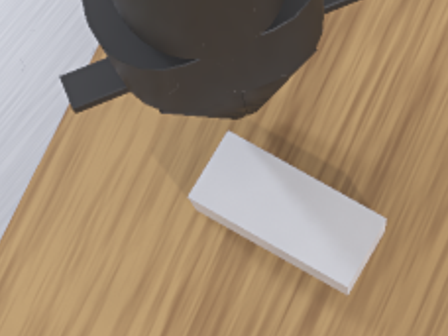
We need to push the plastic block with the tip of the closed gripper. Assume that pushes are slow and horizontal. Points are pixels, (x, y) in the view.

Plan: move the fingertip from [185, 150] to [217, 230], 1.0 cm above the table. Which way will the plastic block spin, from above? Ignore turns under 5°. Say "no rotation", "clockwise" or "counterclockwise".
counterclockwise

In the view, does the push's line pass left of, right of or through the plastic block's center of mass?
Left of it

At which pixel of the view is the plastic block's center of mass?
[288, 214]
